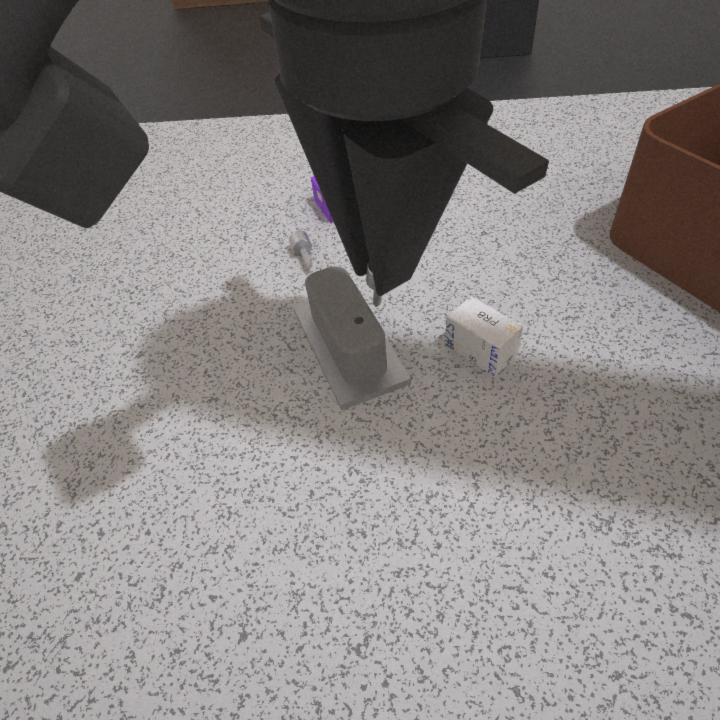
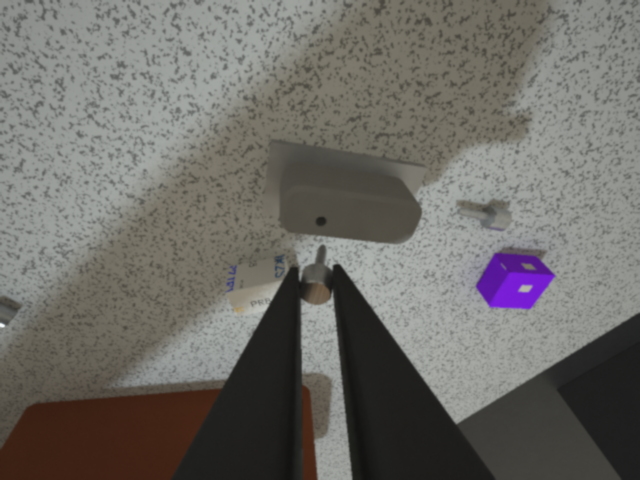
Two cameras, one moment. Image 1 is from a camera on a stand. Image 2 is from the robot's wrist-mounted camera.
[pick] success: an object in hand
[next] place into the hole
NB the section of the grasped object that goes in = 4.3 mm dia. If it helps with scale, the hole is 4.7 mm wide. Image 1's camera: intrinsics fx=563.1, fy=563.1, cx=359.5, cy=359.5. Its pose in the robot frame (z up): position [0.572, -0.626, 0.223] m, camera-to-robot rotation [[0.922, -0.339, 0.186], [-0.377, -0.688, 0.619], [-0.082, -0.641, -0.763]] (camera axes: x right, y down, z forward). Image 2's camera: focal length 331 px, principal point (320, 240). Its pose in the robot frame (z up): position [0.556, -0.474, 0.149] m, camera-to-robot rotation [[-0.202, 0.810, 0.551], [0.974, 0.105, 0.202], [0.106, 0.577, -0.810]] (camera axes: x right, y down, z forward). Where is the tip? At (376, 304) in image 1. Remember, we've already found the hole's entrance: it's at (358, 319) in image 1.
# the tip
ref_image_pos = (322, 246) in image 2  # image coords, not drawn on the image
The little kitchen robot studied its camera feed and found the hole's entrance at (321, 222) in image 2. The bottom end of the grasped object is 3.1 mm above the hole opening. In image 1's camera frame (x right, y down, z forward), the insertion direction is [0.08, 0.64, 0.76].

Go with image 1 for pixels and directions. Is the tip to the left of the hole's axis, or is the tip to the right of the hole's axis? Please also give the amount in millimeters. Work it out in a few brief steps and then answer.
Tip at (376, 304), hole at (358, 319)
Gap along the axis ≈ 3.1 mm
Pushed straight in, it lands at (377, 309)
Its miss has a component of 19.1 px to the right
Scale that way ≈ 2.08 px/mm
Offset = 19.1 / 2.08 = 9.2 mm
Final answer: right, 9.2 mm
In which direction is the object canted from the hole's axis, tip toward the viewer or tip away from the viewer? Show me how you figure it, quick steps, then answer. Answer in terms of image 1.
Tip at (376, 304)
10 mm back along its center line: (378, 291)
If it were straight, that would be at (375, 289)
The difference has a component of 2.7 px toward the viewer
At about 1.47 px/mm, that's 2.7 / 1.47 = 1.8 mm
Its tail end leans asin(1.8 / 10) = 10° that way, so its tip points away from the viewer
Final answer: away
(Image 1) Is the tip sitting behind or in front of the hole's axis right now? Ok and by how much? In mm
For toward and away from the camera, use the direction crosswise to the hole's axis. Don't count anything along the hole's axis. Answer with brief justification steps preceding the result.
Image 1: tip at (376, 304), hole at (358, 319)
Image 2: tip at (322, 246), hole at (321, 222)
Let g be the gap along the axis, d the offset away from image 1's camera, and s the offset to the right in image 1
s ≈ 9.2 mm
In image 1 it looks 6.3 mm out along the axis: 0.7 g + 0.71 d - 0.02 s = 6.3
In image 2 it looks -1.4 mm across the axis (right is positive): 0.76 d - 0.65 s = -1.4
Solving: g = 3.2 mm, d = 6.0 mm
Final answer: behind, 6.0 mm
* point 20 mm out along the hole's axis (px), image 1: (355, 289)
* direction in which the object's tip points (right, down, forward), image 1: [-0.04, 0.50, 0.87]
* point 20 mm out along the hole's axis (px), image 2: (326, 250)
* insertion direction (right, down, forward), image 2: [-0.11, -0.58, 0.81]
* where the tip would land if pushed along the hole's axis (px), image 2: (322, 242)
